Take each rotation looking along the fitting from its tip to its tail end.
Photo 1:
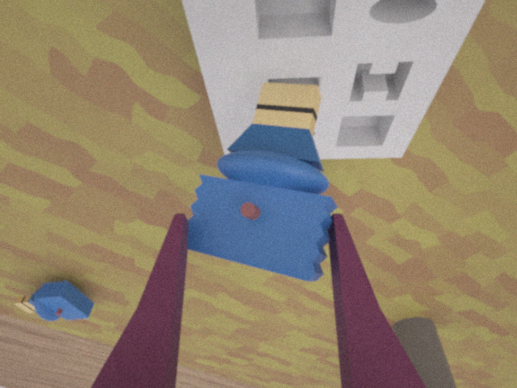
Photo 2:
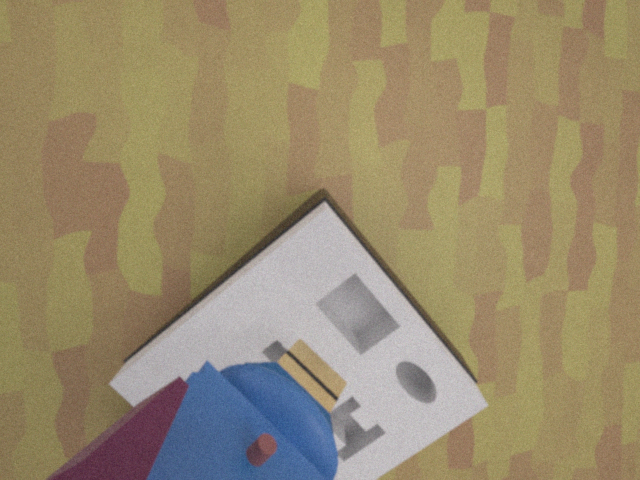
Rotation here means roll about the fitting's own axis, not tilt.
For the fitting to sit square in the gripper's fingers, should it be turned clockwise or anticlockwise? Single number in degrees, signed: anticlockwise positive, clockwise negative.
19.5

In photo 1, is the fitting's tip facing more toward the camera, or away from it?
away

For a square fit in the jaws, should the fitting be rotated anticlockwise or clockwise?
anticlockwise
